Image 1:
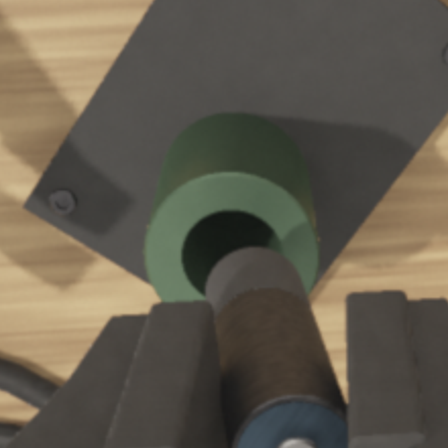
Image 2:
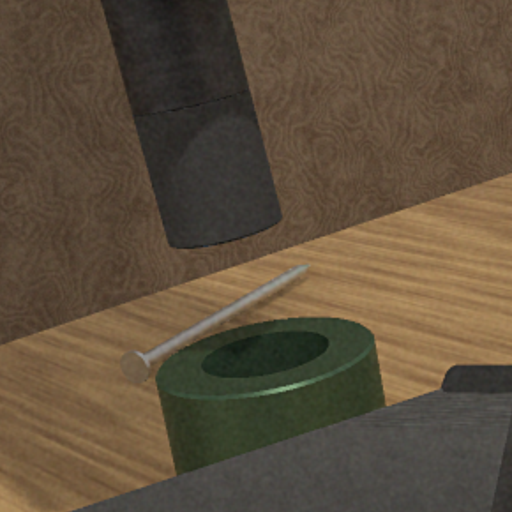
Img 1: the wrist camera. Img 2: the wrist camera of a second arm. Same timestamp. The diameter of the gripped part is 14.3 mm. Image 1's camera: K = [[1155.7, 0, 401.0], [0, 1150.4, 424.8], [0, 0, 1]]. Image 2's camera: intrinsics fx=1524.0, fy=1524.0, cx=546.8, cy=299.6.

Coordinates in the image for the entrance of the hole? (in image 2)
x=265, y=353
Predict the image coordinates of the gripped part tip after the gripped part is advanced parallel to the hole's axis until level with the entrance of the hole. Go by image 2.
x=249, y=349
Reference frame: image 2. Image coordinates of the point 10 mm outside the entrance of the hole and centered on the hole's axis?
x=250, y=278
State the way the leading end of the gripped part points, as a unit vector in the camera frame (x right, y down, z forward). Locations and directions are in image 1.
[-0.20, -0.45, 0.87]
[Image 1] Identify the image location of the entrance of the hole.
x=232, y=258
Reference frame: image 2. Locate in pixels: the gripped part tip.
x=226, y=233
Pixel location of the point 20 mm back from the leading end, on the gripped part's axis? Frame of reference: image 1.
x=268, y=346
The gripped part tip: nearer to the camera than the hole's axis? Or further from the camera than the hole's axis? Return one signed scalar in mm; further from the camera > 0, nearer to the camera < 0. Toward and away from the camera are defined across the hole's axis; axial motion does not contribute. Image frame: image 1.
-0.6
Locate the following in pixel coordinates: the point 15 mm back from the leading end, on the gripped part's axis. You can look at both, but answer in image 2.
x=194, y=115
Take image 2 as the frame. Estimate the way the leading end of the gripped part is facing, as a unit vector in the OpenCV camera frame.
[0.20, 0.94, 0.26]
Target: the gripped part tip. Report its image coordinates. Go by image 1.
x=254, y=293
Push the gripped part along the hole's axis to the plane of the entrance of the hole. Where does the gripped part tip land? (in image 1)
x=254, y=255
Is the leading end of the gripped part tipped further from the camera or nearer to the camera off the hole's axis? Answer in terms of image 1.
Further
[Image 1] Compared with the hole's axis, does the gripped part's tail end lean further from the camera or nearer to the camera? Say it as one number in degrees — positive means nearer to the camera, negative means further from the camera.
2
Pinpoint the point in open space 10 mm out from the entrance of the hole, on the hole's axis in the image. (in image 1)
x=231, y=281
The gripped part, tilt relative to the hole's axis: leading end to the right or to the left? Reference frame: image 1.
Left
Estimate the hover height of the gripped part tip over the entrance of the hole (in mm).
15.4
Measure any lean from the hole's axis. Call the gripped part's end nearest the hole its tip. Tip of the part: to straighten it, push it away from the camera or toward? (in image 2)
Away
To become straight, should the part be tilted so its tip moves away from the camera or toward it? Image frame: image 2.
It should be tilted so its tip moves away from the camera.
